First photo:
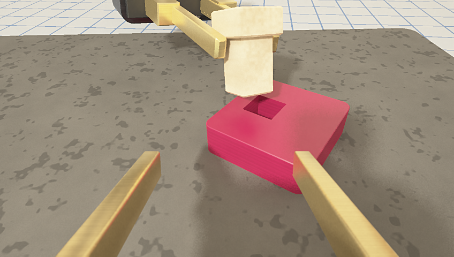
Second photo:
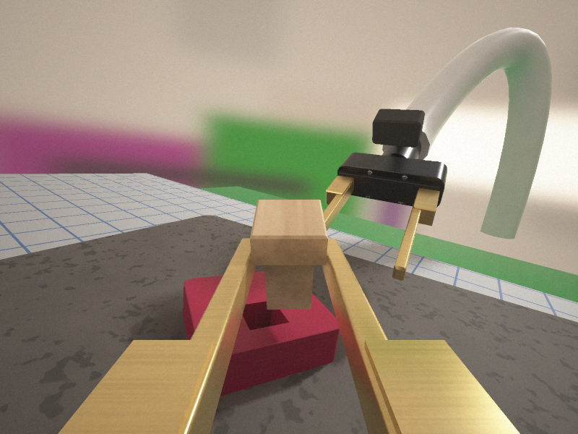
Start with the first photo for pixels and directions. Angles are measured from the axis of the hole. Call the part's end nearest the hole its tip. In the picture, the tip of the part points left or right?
right
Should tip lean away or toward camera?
away
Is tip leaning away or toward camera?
toward
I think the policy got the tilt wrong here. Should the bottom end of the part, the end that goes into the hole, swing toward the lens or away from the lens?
away
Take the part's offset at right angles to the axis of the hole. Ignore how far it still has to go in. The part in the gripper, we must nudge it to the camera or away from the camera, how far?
Away from the camera, 6.7 mm.
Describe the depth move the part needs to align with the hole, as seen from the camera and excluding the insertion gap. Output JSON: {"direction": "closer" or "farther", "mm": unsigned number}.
{"direction": "farther", "mm": 6.7}
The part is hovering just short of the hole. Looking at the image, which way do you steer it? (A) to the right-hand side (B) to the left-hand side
A
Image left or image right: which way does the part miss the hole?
Image left
